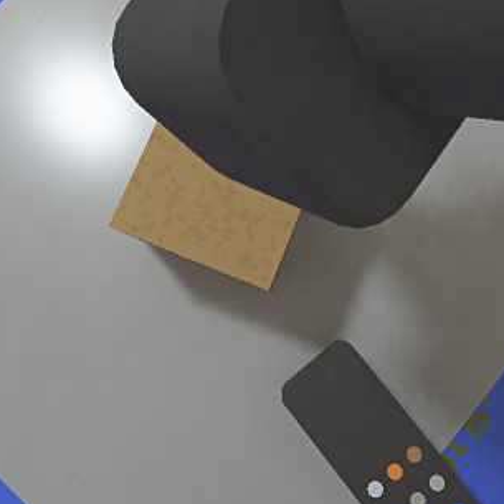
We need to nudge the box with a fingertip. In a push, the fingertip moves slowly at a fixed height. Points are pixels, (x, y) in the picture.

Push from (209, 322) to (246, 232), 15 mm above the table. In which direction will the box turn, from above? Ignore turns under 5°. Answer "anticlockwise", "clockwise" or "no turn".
anticlockwise
